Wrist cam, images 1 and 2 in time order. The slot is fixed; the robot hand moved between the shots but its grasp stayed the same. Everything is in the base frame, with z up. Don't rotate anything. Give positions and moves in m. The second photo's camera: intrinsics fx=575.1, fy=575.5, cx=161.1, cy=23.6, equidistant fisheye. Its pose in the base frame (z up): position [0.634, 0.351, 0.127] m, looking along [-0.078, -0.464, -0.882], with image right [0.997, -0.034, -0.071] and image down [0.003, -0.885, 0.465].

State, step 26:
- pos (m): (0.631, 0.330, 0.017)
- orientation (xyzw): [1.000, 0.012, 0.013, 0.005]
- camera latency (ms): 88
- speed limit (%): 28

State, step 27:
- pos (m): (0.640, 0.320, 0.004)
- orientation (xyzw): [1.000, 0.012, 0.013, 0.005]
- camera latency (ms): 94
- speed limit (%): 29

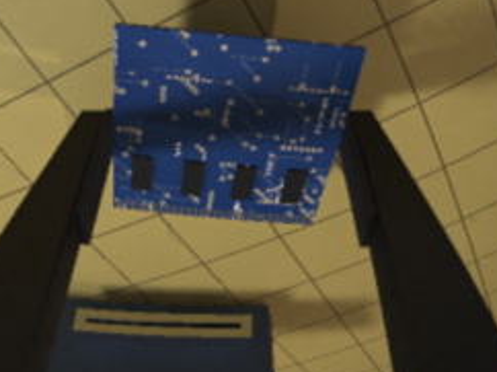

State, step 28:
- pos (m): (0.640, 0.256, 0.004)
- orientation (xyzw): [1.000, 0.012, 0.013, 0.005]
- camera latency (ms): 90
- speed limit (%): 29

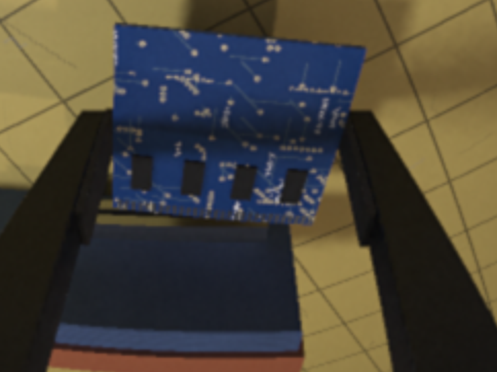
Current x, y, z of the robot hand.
(0.640, 0.256, 0.004)

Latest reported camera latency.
90 ms

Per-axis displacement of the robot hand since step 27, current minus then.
(0.000, -0.064, 0.000)

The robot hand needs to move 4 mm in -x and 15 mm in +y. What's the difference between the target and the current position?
(-0.004, 0.015, 0.000)
